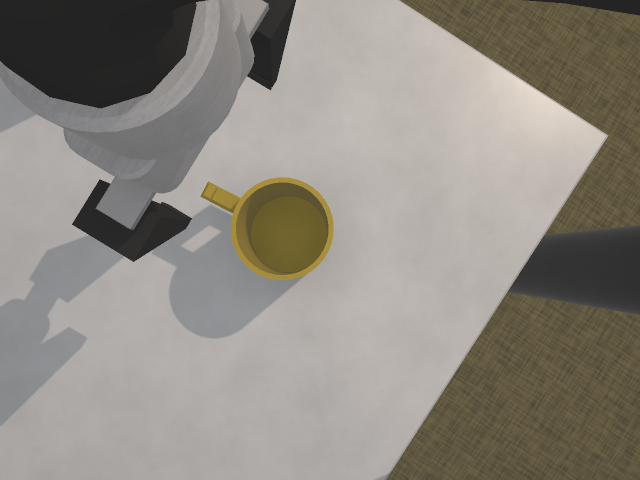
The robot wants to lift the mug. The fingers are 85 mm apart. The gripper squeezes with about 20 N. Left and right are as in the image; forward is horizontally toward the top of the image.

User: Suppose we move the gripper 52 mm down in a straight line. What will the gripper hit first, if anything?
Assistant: Nothing
